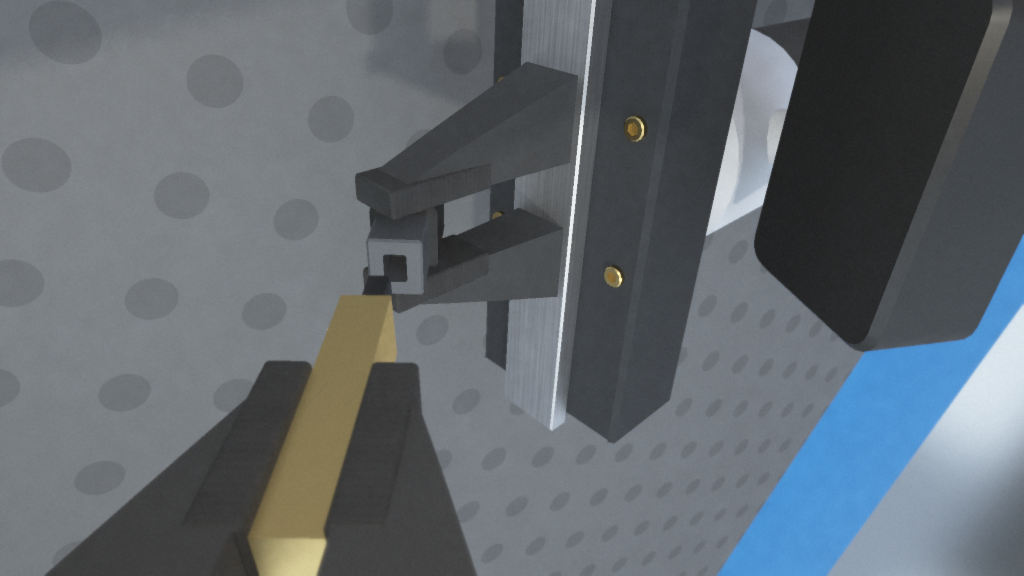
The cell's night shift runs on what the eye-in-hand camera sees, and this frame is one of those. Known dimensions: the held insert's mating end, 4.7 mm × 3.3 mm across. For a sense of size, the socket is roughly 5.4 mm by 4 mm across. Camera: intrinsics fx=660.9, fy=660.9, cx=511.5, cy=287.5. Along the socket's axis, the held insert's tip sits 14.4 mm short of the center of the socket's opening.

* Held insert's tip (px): [380, 288]
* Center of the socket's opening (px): [395, 268]
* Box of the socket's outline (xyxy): [382, 254, 407, 282]
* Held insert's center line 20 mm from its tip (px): [354, 377]
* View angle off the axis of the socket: 31.1°
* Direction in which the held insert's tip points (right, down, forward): [0.00, -0.55, 0.83]
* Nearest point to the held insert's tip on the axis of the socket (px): [381, 315]
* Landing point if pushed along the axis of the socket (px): [394, 243]

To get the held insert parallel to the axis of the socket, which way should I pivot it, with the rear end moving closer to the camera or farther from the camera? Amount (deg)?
1.9° closer

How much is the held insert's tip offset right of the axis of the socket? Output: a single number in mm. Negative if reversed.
-1

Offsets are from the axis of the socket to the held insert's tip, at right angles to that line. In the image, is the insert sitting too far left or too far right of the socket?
Left

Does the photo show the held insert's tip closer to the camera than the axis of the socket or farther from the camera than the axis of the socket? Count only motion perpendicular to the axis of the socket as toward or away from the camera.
Closer

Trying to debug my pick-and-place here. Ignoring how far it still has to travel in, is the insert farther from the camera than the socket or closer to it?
Closer
